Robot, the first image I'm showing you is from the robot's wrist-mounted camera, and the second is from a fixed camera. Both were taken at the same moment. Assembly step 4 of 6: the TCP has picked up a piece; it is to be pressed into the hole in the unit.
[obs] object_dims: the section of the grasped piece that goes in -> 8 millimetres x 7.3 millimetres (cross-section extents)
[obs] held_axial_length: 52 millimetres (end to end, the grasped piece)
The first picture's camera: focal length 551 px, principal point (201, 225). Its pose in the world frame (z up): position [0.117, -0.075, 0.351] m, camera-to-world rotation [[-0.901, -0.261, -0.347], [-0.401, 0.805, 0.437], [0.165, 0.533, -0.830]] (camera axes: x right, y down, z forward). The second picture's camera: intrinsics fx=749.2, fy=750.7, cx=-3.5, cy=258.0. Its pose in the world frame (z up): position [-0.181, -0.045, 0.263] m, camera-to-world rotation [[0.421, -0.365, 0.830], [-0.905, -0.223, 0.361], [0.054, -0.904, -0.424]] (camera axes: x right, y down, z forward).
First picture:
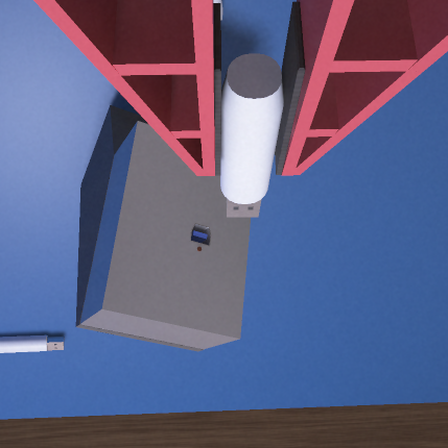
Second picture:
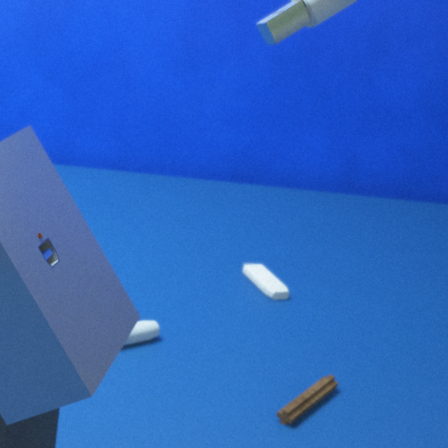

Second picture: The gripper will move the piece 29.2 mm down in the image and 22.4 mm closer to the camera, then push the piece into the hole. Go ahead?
No. Swing the piece's rear end 4° down in the image and 26° closer to the camera, pivoting on its leading end. Roll it 6° clockwise, as seen from its rear end. Then make that move, and guide it straight in.

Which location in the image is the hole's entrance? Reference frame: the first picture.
(201, 234)

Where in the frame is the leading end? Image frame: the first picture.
(242, 204)

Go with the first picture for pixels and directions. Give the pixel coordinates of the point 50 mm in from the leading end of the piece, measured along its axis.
(253, 83)

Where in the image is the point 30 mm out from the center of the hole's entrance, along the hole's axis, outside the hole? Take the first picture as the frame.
(234, 210)

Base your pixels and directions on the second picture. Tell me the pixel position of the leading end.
(265, 34)

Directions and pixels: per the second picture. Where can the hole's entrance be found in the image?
(49, 253)

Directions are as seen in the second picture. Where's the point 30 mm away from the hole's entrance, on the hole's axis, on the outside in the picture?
(125, 217)

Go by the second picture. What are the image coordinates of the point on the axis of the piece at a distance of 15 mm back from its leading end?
(311, 6)

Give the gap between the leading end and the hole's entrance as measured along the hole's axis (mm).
86.5 mm

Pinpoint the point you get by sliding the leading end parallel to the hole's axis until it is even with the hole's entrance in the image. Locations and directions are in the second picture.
(37, 163)

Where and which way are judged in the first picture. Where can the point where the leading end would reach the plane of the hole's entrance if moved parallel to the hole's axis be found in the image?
(134, 281)
